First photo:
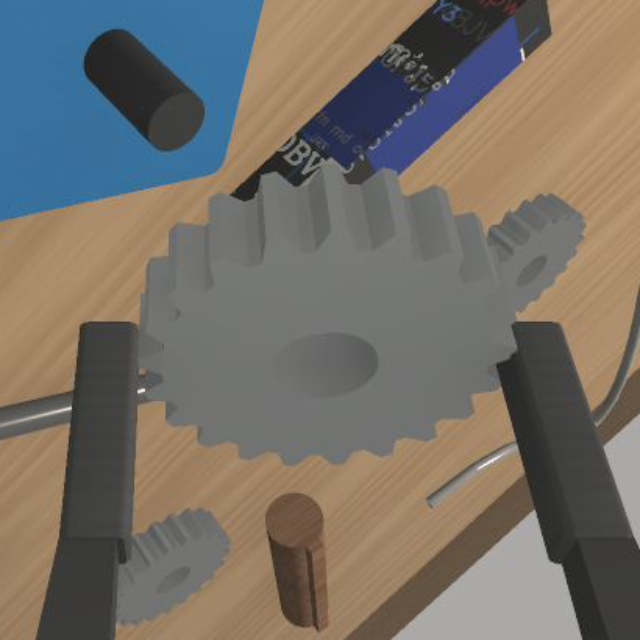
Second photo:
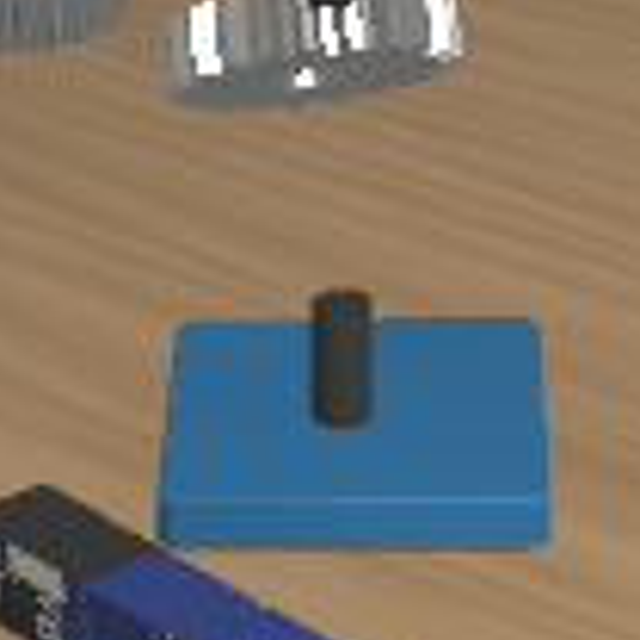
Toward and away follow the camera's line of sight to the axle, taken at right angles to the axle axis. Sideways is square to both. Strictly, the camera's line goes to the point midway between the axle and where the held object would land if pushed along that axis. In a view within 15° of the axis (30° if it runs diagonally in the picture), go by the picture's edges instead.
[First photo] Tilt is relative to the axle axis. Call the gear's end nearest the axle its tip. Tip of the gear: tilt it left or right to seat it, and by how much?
Left by 27°

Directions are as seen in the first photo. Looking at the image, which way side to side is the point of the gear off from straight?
Right

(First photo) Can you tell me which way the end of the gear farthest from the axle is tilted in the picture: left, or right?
Left

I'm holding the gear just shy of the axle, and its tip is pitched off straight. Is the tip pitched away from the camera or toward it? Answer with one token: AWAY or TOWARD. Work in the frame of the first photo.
AWAY

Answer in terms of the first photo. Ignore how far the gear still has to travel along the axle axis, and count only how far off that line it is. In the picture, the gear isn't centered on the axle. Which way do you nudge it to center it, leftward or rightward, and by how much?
Rightward, 4.0 mm

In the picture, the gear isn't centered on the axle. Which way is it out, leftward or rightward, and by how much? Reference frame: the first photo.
Leftward, 4.0 mm

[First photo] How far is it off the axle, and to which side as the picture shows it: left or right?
4.0 mm to the left

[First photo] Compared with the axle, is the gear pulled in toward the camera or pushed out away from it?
Pushed out

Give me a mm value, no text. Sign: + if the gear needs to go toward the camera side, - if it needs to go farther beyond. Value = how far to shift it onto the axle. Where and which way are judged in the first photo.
2.6

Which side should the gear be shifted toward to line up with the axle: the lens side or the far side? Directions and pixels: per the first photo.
the lens side
